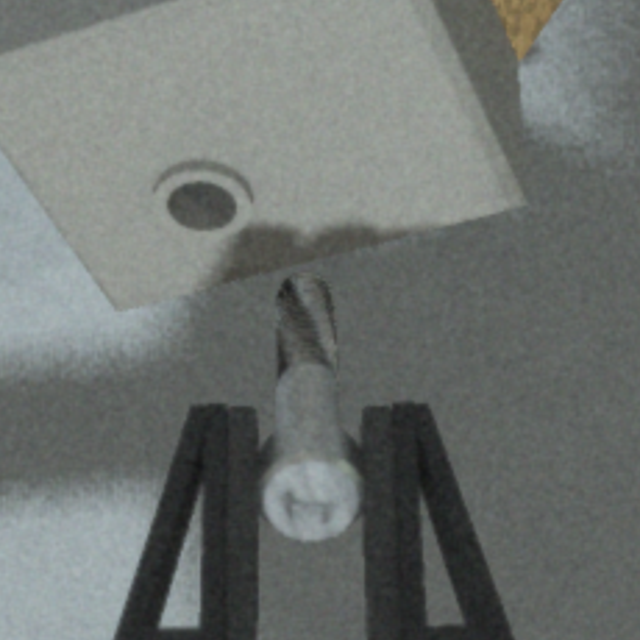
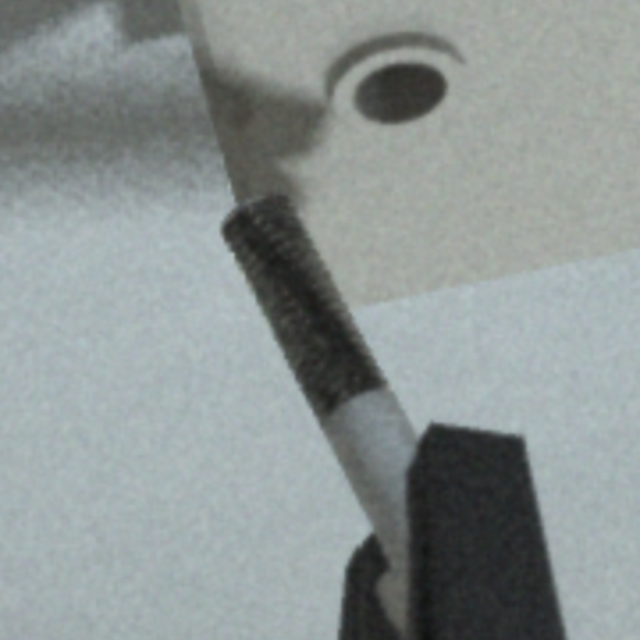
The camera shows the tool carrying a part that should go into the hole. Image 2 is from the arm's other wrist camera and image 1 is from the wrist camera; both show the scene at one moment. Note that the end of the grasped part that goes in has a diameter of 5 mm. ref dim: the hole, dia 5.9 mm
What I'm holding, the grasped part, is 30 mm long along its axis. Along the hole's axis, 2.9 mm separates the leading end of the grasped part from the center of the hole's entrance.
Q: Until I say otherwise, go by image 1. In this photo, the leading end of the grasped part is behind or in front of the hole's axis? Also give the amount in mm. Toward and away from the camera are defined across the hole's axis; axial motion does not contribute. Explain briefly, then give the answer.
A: Image 1: tip at (305, 295), hole at (202, 206)
Image 2: tip at (254, 214), hole at (400, 93)
Let g be the gap along the axis, d the offset away from image 1's camera, and s the offset to the right in image 1
s ≈ 9.4 mm
In image 1 it looks 6.6 mm out along the axis: 0.71 g + 0.71 d - 0.03 s = 6.6
In image 2 it looks 5.4 mm out along the axis: 0.78 g - 0.3 d + 0.55 s = 5.4
Solving: g = 2.9 mm, d = 6.8 mm
Answer: 6.8 mm behind
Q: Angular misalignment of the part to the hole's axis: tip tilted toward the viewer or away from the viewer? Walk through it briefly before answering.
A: If it were straight, the part would be seen about 48° from end-on
It's seen about 29° from end-on
Its back end leans 48 - 29 = 19° toward the viewer, so its tip points away from the viewer
Answer: away
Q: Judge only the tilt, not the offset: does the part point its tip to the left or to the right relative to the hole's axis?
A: left
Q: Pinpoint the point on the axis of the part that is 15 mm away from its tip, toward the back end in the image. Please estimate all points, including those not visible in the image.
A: (308, 389)
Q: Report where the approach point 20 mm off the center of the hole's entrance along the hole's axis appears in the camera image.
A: (181, 390)
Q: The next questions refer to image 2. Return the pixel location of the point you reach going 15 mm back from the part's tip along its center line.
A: (359, 414)
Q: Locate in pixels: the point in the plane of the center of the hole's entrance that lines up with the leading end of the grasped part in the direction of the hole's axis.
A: (248, 178)
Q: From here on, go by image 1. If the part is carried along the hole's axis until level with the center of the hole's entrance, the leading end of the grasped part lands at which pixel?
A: (306, 270)
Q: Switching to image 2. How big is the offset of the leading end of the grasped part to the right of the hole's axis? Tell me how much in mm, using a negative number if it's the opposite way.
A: -10.3
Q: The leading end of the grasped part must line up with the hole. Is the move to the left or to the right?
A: right
